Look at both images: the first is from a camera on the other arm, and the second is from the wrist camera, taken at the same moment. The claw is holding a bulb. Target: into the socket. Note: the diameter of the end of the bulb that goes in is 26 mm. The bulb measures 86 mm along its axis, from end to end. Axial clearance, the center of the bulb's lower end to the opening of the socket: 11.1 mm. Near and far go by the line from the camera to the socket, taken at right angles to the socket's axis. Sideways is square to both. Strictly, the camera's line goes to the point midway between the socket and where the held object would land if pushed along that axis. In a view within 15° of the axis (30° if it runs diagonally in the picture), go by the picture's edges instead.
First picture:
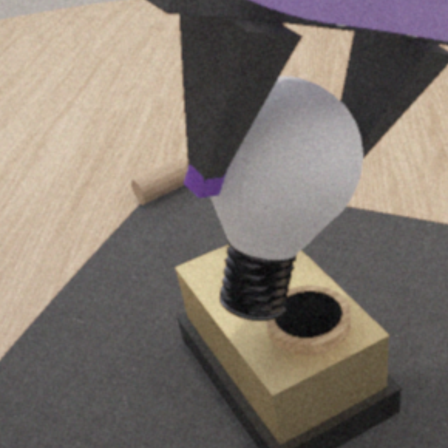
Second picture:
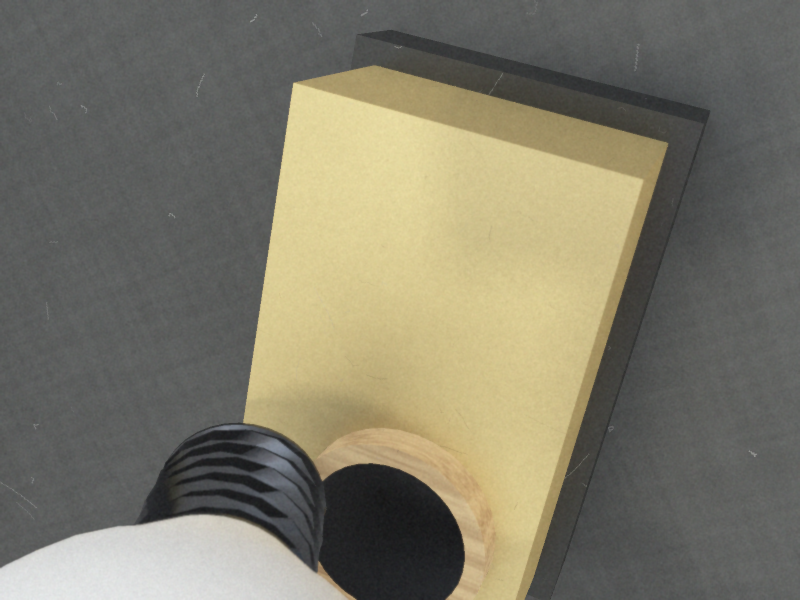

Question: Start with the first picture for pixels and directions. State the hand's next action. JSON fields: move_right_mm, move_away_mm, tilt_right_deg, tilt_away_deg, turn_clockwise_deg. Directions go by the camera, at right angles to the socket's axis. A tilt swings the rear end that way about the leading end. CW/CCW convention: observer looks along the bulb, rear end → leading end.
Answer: {"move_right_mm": 21.2, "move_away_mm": 2.9, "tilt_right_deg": -17, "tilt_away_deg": -12, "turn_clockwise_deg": 0}

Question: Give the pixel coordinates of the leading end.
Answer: (251, 304)

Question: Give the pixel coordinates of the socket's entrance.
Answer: (308, 313)

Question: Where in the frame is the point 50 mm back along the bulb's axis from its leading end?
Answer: (276, 180)

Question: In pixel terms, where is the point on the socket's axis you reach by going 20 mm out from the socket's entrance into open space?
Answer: (304, 274)

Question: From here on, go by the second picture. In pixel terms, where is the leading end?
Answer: (242, 494)

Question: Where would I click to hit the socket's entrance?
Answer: (383, 540)

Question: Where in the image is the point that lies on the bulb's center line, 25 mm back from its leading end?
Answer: (211, 598)

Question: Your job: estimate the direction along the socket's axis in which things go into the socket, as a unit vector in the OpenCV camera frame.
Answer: [0.36, -0.30, 0.88]

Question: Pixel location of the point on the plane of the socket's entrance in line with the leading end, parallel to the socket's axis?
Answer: (277, 461)

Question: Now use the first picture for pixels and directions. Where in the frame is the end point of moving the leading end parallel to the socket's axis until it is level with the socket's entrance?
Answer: (254, 325)
